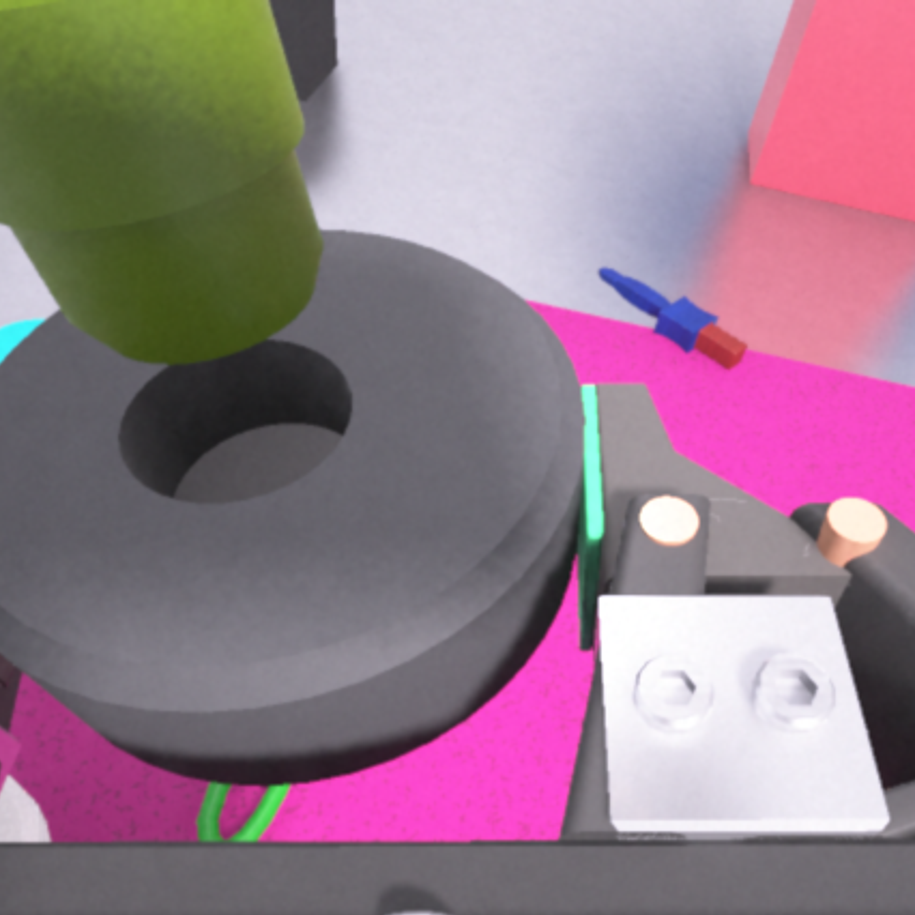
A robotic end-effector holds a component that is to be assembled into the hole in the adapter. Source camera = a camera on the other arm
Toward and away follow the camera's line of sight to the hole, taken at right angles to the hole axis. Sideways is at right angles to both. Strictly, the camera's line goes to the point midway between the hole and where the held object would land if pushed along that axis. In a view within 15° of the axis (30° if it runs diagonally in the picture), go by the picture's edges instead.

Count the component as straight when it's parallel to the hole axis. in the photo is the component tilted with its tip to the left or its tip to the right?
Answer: right
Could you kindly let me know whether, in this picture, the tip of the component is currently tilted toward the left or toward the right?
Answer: The tip is tilted toward the right.
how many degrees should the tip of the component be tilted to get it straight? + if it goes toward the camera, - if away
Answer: -7.7°
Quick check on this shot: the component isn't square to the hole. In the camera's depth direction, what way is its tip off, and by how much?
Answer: Toward the camera, 7.7°
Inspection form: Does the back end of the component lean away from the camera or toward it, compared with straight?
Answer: The back end leans 7.7° away from the camera.
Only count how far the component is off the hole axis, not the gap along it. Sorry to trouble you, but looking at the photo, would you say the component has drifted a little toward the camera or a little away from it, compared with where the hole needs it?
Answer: away
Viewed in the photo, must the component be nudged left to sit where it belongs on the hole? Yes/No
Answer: Yes
